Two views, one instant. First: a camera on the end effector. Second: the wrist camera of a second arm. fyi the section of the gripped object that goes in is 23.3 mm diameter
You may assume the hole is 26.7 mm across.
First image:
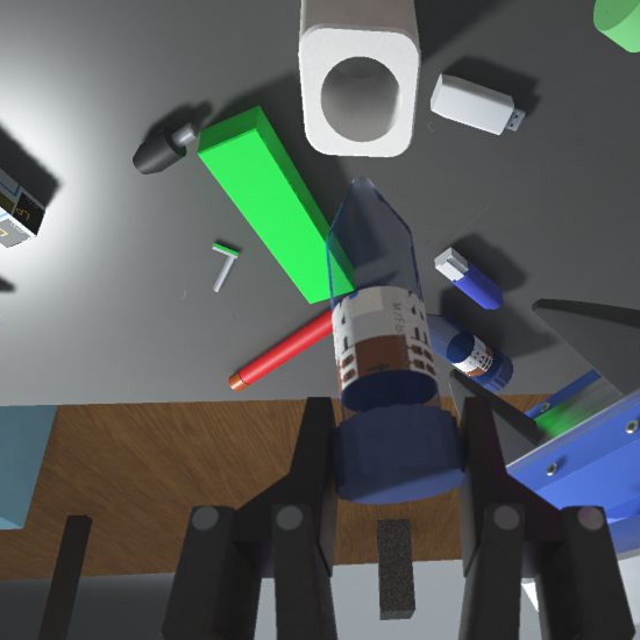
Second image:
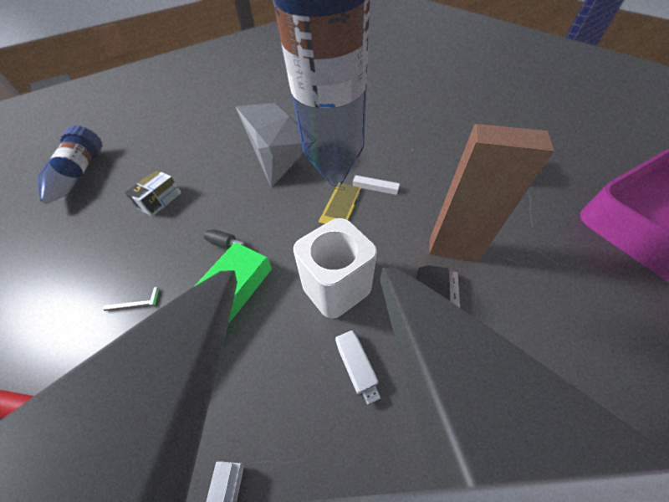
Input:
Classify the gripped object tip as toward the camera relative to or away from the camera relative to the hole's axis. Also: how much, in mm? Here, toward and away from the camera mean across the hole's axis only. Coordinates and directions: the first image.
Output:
Toward, 4 mm
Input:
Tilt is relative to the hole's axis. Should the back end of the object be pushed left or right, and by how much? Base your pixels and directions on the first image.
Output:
Left, 4°
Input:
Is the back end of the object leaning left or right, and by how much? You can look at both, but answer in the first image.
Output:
Right, 4°
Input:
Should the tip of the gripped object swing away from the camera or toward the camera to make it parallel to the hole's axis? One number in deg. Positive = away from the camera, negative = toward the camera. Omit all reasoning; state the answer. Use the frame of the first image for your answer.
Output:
6
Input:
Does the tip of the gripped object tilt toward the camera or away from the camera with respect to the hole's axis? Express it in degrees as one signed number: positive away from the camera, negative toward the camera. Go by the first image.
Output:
-6
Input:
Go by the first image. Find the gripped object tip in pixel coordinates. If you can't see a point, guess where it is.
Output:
[361, 185]
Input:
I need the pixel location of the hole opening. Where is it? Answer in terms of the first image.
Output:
[361, 102]
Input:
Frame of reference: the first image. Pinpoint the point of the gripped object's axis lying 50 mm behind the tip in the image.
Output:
[381, 338]
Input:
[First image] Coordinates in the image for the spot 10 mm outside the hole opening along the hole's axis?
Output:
[362, 121]
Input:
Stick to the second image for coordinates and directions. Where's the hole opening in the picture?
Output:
[334, 249]
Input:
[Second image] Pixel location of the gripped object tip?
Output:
[336, 182]
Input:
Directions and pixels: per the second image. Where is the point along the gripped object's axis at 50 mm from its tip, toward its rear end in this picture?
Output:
[326, 61]
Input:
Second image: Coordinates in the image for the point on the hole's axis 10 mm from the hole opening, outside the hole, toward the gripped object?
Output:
[333, 238]
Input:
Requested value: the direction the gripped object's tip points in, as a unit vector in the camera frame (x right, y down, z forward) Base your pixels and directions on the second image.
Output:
[0.06, 0.48, 0.88]
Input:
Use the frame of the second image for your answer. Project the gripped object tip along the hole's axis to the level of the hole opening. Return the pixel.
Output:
[338, 244]
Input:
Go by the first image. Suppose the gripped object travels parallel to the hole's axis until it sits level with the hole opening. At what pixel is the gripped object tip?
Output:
[357, 89]
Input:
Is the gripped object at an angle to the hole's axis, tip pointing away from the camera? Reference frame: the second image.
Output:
Yes
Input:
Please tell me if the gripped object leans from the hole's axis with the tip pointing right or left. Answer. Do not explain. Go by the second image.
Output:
Right
